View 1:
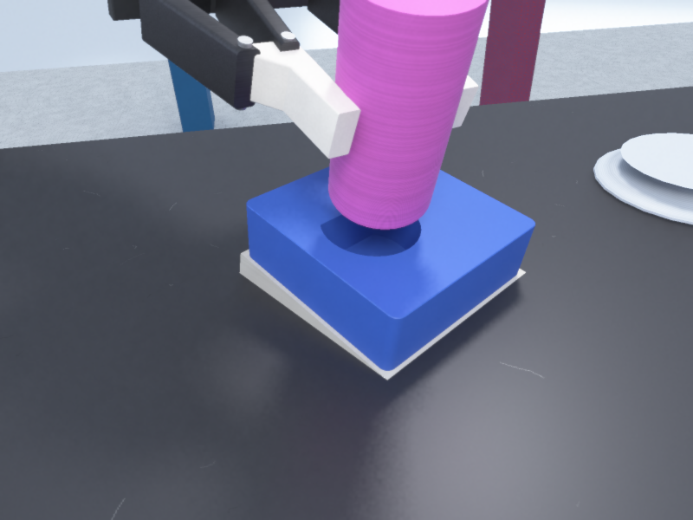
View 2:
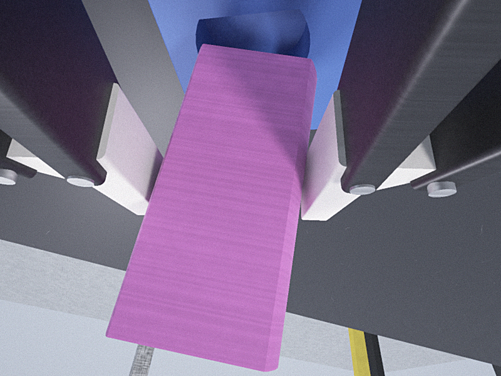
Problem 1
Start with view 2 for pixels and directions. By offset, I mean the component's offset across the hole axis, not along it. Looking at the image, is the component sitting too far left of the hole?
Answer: No
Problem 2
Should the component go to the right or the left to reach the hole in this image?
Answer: The left
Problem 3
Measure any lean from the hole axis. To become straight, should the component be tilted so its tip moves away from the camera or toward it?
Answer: It should be tilted so its tip moves away from the camera.
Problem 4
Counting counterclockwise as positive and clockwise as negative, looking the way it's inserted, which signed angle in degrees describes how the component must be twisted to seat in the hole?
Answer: 8°
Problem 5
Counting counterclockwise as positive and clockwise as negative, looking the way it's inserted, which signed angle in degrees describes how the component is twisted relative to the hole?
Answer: -8°
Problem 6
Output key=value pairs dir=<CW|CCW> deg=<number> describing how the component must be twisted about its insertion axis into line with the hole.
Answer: dir=CCW deg=8
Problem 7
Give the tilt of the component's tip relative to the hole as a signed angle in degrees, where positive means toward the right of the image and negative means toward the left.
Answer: +7°
